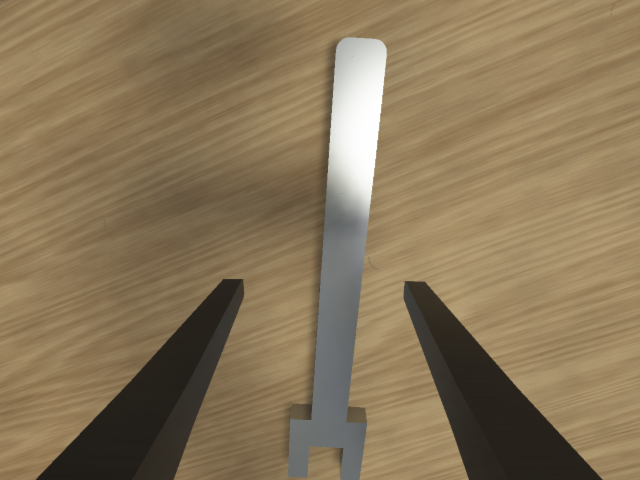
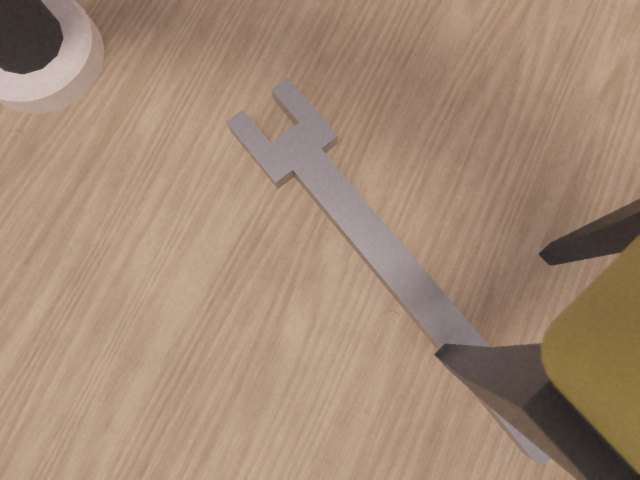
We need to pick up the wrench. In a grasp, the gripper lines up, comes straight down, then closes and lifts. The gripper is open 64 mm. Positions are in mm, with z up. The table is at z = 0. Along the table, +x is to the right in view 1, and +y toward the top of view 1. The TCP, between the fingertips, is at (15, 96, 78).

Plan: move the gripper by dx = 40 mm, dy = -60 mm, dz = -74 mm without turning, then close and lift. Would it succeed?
No

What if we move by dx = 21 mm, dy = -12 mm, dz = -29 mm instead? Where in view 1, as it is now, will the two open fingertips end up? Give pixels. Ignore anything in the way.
(301, 281) and (434, 283)

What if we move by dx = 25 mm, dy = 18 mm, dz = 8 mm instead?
(305, 252) and (482, 254)

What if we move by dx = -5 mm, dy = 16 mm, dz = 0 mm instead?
(227, 249) and (393, 251)

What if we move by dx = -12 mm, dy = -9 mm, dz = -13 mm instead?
(225, 290) and (370, 292)
